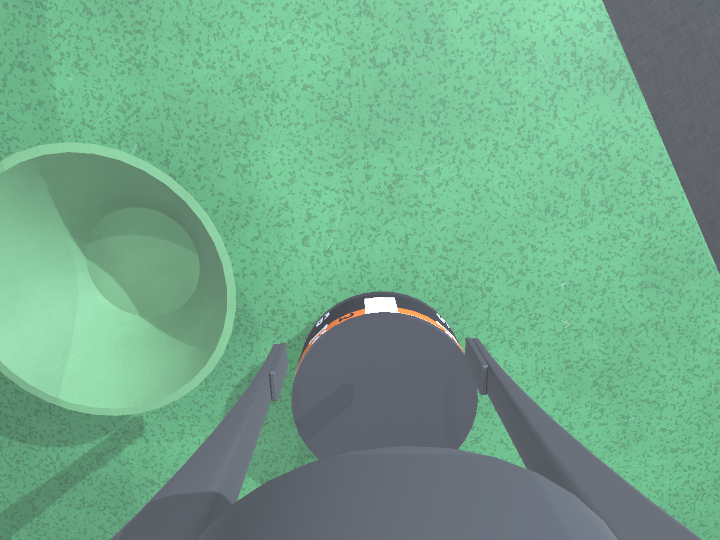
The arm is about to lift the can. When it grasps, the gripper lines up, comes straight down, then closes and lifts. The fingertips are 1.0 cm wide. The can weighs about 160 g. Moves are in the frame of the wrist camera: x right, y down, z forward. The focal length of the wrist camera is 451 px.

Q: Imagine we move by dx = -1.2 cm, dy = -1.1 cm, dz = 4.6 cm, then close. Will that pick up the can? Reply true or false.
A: false
